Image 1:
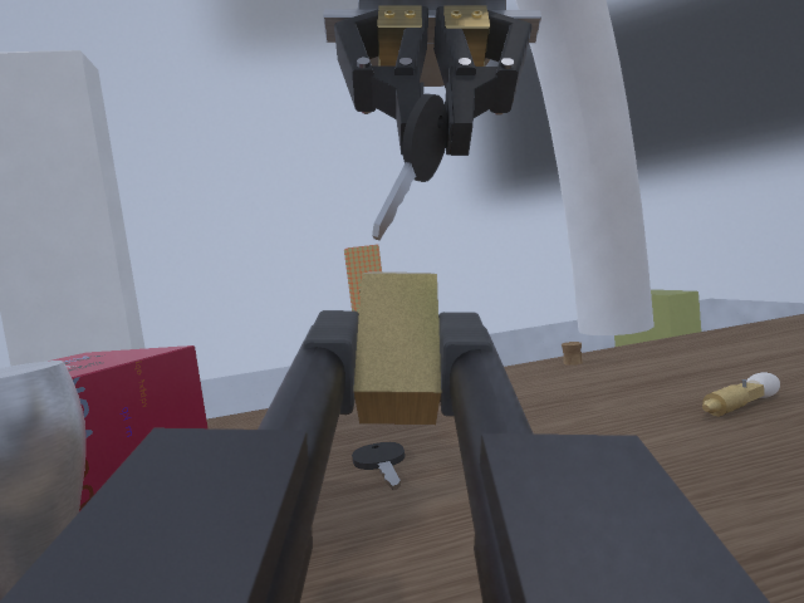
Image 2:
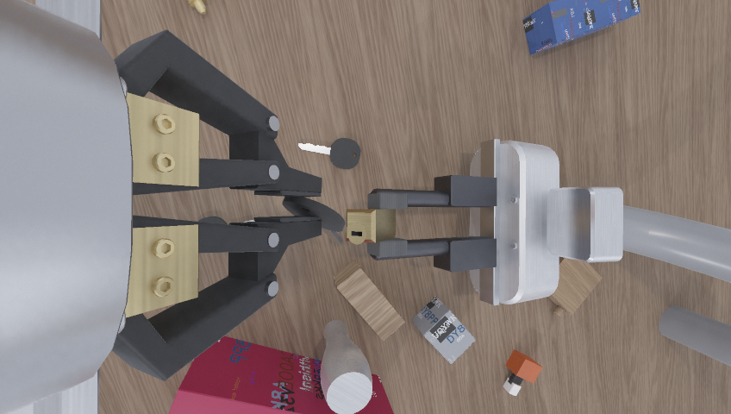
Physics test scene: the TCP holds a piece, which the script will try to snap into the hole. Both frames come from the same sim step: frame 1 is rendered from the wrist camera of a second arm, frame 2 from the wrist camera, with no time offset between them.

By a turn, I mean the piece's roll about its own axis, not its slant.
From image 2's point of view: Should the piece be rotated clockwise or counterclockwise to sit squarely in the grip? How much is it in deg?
16.7° counterclockwise
